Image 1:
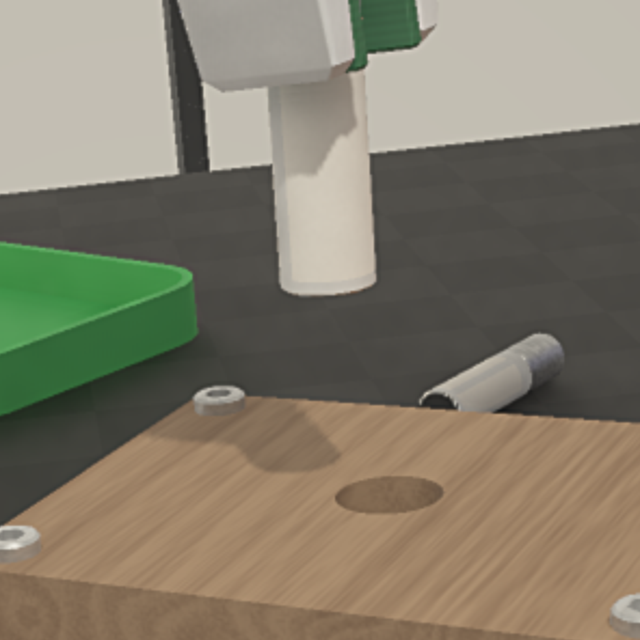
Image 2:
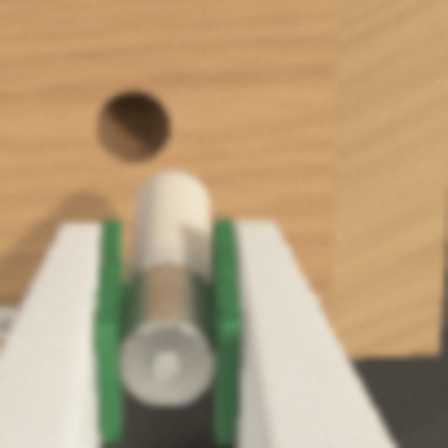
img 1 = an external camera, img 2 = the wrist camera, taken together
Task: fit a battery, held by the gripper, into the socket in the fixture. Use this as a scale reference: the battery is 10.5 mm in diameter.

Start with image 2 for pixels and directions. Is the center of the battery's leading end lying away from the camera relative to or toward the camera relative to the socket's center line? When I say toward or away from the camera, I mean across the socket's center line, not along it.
away

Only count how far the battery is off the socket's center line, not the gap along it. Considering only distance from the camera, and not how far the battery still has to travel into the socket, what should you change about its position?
Move it closer to the camera

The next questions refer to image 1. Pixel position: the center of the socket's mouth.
(389, 494)

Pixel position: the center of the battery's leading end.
(328, 286)

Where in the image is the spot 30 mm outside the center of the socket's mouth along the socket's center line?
(373, 243)

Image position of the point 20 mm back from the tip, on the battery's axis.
(317, 105)

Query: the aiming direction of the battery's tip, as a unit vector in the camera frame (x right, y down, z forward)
[0.08, 0.94, 0.32]

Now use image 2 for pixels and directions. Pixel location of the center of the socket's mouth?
(133, 127)

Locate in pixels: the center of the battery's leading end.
(172, 205)

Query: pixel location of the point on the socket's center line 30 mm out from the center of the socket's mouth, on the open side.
(127, 197)

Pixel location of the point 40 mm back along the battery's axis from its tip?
(166, 346)

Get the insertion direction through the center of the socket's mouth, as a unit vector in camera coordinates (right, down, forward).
[0.05, -0.47, 0.88]

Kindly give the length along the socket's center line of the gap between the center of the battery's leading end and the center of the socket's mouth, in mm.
26.6 mm

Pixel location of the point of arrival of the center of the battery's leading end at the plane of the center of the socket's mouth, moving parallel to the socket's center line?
(171, 142)

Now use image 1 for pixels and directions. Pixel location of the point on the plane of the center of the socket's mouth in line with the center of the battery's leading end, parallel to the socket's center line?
(344, 510)
